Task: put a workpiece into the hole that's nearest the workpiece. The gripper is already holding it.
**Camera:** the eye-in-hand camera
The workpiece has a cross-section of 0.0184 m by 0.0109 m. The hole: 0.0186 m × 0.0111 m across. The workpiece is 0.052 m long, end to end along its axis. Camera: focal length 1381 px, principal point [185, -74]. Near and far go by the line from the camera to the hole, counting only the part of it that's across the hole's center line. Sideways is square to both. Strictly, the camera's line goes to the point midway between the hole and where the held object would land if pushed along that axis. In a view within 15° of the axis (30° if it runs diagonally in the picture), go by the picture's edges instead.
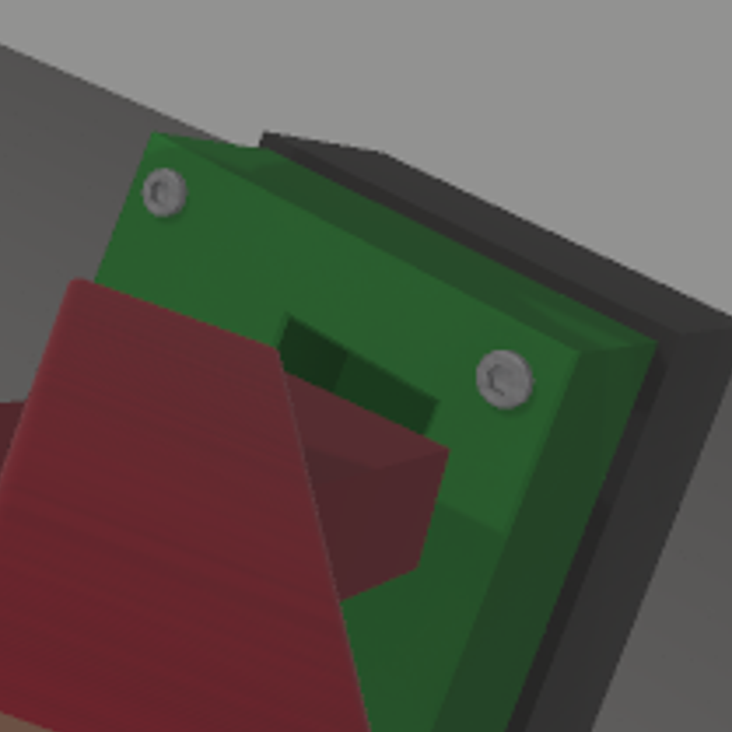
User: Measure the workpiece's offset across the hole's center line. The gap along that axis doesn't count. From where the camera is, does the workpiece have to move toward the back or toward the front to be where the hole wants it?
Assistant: back
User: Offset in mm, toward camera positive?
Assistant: 6.6 mm
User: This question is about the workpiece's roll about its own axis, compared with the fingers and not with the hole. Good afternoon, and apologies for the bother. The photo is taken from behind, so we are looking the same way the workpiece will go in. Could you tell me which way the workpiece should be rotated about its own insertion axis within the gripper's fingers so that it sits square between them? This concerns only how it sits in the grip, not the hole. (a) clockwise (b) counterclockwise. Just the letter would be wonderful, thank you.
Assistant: a
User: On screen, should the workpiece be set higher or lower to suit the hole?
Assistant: higher
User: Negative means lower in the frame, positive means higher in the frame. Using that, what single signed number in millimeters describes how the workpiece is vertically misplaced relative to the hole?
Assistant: -5.2 mm
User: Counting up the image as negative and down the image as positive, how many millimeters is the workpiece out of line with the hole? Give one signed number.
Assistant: +5.2 mm
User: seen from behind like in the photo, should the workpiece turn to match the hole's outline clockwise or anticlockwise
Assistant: clockwise
